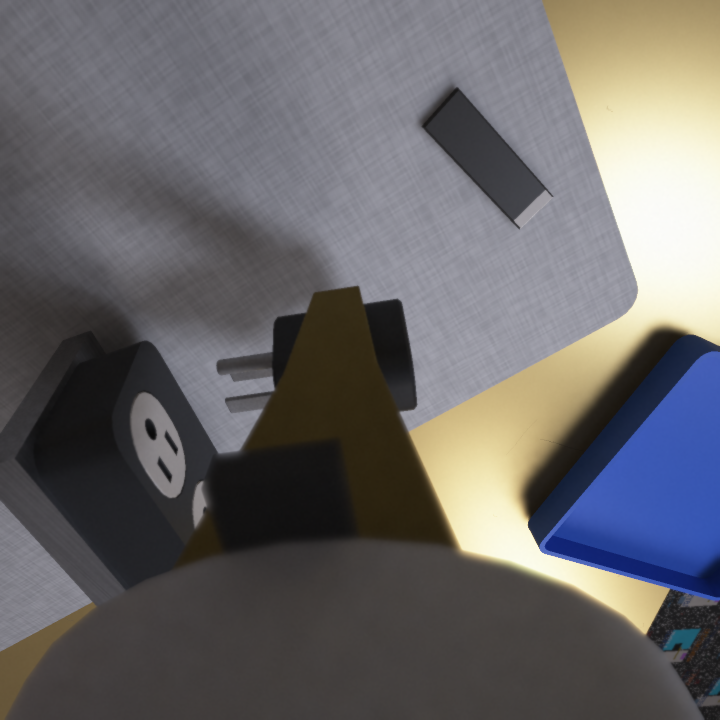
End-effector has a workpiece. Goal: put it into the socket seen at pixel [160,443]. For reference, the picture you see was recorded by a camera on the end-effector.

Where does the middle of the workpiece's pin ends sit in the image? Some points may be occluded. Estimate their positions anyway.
[224, 379]

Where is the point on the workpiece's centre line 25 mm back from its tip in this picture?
[302, 368]

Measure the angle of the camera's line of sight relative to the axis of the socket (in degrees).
66.7

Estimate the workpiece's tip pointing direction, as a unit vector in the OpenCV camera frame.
[-0.99, 0.14, 0.07]

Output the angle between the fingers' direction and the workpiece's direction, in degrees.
90.0

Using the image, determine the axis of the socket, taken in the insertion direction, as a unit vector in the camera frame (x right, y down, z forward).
[-0.94, 0.32, 0.06]

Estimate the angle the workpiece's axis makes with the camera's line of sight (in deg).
73.7

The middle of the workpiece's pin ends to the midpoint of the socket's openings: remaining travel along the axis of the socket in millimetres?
22.7 mm

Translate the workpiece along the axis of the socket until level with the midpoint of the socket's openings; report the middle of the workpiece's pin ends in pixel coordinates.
[157, 402]

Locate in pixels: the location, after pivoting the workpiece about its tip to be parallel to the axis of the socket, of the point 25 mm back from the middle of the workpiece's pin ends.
[299, 353]

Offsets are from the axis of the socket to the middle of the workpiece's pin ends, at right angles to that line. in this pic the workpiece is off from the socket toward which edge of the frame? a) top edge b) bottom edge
a

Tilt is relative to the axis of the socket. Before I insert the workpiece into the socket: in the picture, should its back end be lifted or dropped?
Lifted

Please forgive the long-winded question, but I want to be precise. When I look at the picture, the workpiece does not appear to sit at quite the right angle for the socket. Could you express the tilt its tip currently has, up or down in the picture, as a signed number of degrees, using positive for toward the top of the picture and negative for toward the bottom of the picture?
+10.5°

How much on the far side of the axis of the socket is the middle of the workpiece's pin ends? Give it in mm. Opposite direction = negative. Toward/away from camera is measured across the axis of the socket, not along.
+7.4

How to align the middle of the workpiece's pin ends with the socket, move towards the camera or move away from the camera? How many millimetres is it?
7.4 mm towards

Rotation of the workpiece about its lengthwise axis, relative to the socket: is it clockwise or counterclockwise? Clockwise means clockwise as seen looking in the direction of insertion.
Counterclockwise
